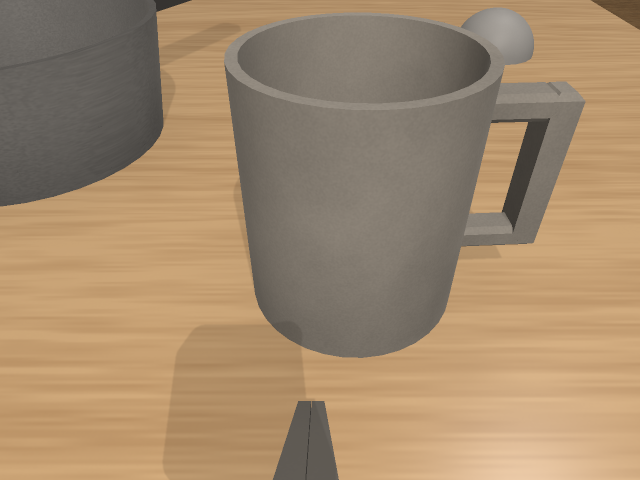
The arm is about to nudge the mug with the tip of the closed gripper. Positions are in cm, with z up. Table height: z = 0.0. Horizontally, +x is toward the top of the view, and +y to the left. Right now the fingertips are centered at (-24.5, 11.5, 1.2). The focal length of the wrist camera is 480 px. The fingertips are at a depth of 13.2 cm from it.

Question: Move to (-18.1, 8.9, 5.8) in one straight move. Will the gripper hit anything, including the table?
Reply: Yes.

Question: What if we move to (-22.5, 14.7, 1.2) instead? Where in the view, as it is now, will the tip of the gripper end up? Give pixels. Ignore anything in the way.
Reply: (206, 356)
